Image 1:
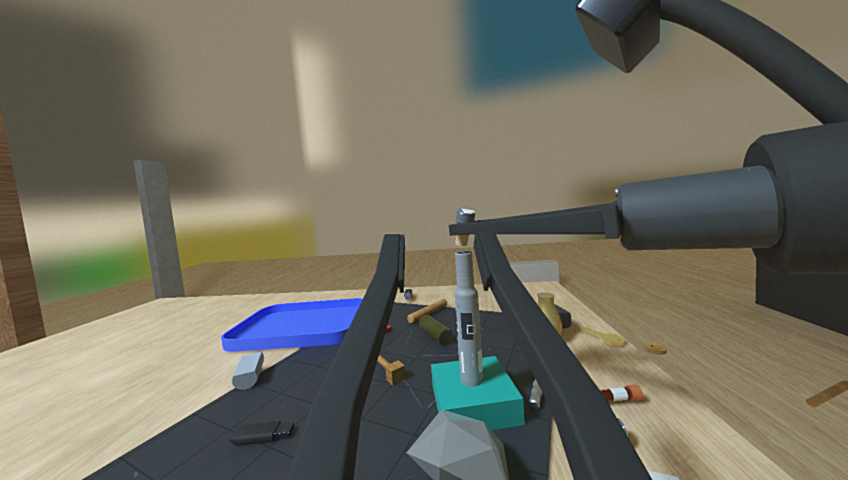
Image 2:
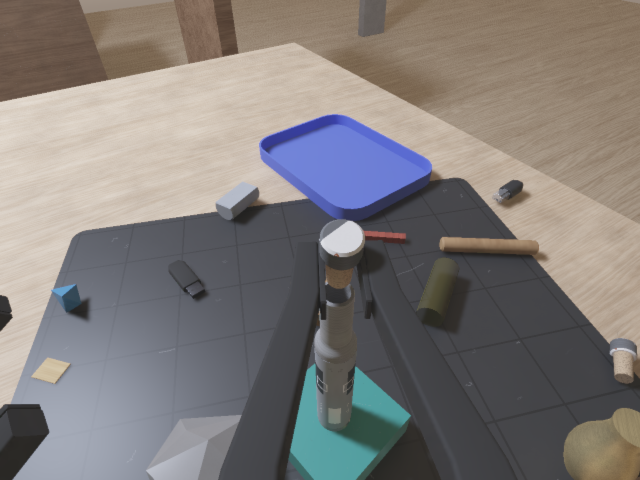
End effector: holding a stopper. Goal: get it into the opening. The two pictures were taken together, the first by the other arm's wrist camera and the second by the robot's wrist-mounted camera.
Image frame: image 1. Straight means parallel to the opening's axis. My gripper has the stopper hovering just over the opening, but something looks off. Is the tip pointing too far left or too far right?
Too far left.

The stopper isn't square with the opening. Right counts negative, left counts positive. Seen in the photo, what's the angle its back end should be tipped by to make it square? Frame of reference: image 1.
12°

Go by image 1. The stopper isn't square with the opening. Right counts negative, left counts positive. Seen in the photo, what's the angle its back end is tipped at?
-12°

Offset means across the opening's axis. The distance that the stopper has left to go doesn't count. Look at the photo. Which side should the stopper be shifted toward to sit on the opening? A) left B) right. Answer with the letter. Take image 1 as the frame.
B

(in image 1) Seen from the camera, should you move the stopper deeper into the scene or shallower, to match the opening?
Shallower

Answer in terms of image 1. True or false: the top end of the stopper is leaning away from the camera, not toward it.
False
